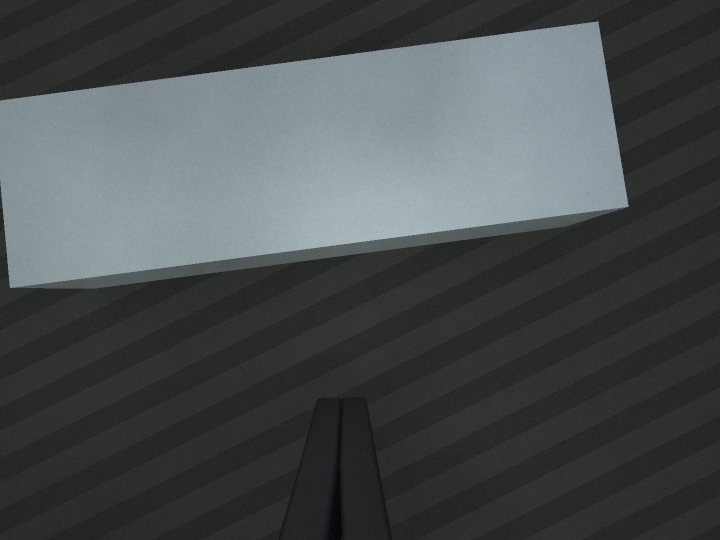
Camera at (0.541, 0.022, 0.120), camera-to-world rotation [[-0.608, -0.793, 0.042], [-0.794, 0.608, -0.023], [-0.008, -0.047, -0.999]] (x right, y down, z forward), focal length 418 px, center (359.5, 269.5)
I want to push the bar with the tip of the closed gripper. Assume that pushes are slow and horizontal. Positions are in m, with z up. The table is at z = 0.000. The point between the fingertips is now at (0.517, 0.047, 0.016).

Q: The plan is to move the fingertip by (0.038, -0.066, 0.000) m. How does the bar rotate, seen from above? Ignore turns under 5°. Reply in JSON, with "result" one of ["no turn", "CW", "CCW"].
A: {"result": "CCW"}
